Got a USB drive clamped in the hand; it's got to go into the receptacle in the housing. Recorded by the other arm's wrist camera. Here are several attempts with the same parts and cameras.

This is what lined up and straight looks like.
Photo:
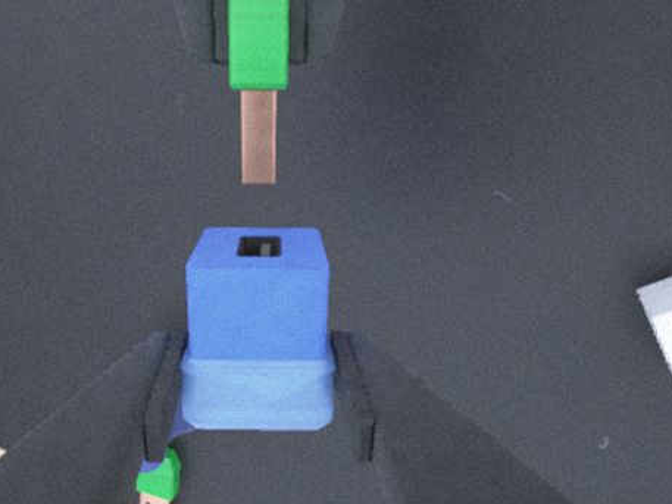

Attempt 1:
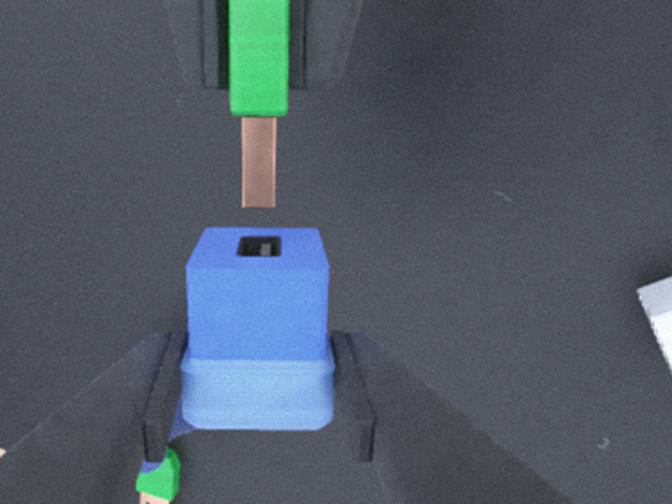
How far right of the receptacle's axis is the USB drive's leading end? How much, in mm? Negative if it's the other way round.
0
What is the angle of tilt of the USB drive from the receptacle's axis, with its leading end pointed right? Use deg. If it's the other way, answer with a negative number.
0
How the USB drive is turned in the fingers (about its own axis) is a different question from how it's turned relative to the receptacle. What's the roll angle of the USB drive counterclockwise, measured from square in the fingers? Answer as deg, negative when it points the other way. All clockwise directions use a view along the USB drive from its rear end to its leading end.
23
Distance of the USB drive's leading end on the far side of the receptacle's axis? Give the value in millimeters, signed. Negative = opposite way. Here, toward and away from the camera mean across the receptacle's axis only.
0
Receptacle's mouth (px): (259, 245)
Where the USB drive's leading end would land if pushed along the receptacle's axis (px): (259, 246)

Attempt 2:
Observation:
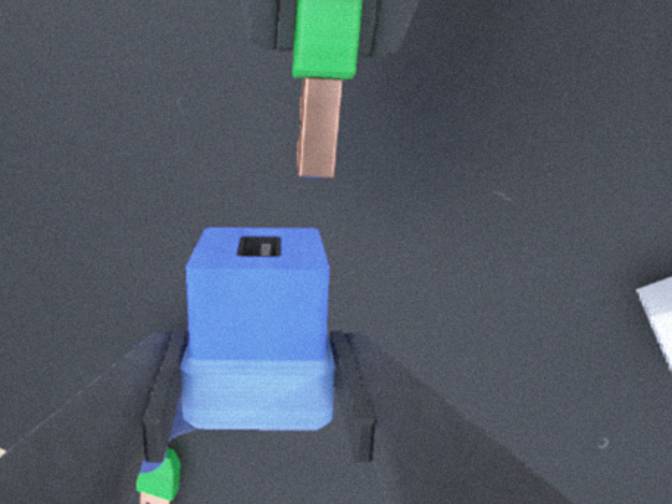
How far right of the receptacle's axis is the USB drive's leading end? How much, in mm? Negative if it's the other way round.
8
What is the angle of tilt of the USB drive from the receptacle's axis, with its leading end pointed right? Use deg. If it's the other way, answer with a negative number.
-3
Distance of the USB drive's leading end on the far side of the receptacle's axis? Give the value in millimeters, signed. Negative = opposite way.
-3
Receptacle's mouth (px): (259, 245)
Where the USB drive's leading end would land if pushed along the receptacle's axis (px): (311, 251)

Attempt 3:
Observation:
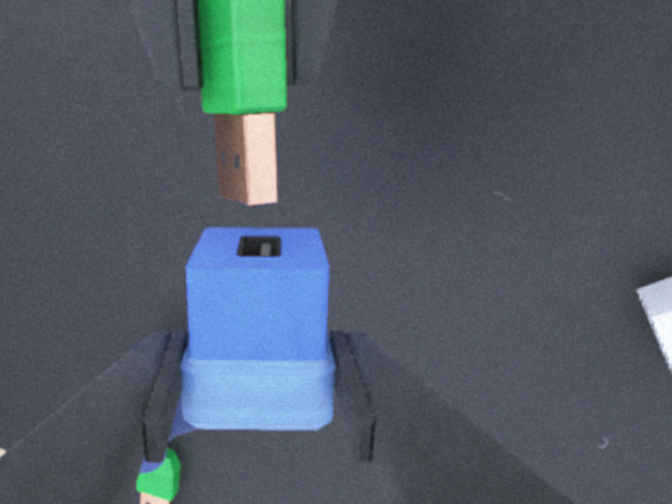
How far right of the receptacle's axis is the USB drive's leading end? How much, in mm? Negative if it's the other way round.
-2
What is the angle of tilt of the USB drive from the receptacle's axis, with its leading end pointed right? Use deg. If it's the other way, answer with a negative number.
2
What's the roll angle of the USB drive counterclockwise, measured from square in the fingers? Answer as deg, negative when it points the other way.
25
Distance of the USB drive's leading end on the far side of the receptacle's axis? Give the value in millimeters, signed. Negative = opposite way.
0
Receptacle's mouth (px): (259, 245)
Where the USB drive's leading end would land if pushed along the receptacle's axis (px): (247, 245)

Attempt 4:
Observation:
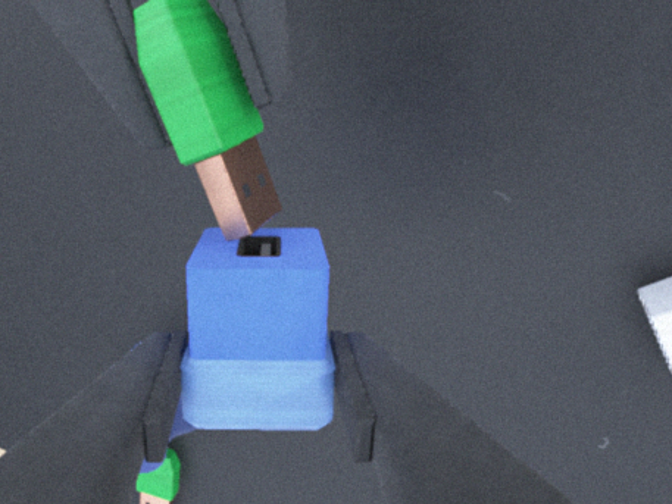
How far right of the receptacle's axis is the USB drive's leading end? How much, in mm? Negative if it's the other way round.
-1
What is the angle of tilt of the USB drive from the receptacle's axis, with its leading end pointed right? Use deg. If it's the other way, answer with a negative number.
21
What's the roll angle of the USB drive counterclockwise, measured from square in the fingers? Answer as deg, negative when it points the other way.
-28
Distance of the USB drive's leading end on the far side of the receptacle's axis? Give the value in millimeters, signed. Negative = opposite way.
2
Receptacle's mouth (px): (259, 245)
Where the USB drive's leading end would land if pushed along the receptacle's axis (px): (255, 243)

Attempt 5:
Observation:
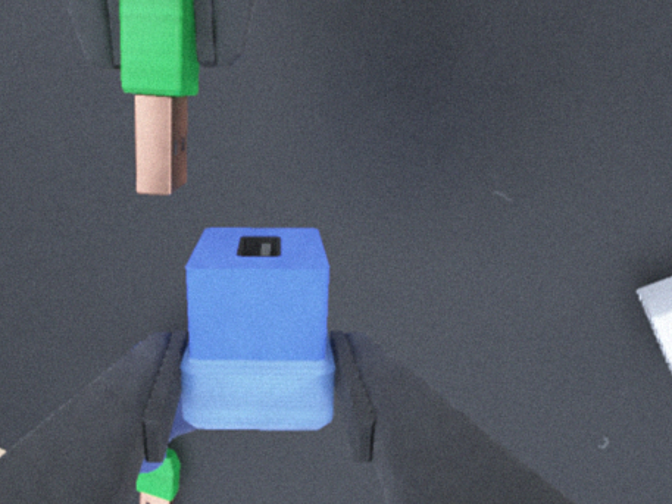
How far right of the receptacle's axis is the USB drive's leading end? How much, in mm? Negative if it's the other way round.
-14
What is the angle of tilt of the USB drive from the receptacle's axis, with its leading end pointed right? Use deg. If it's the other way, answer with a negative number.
-3
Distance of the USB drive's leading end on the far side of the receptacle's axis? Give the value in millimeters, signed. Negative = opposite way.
-4
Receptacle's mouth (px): (259, 245)
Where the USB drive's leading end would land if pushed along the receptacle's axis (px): (166, 253)

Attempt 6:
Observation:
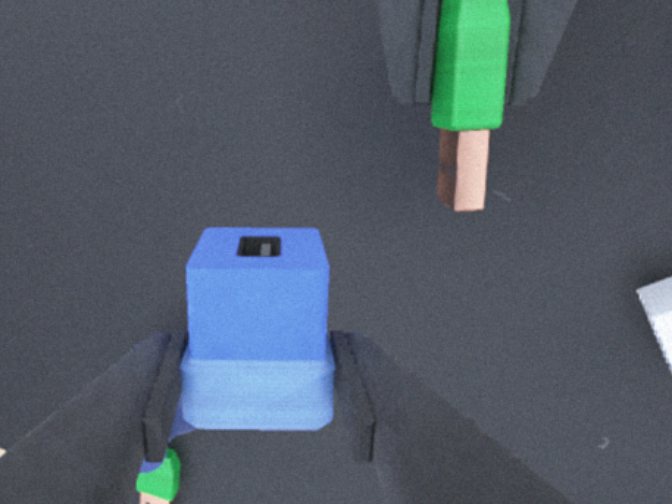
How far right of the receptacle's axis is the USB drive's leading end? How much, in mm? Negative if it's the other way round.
30
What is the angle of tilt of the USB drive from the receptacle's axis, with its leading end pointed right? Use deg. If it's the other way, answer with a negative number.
3
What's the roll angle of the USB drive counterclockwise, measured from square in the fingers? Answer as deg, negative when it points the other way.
18
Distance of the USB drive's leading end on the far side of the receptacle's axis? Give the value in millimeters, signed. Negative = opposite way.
16
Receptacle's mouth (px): (259, 245)
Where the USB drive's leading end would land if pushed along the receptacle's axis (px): (455, 230)

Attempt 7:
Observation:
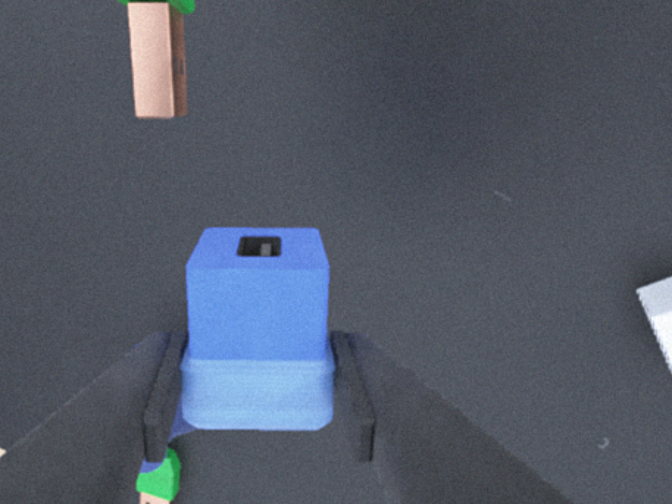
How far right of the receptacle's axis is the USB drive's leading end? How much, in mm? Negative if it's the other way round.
-13
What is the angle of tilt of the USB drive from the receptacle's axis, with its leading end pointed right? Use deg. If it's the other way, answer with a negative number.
0
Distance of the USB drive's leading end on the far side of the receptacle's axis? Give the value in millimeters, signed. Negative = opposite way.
-9
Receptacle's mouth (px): (259, 245)
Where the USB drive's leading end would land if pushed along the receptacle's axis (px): (171, 261)
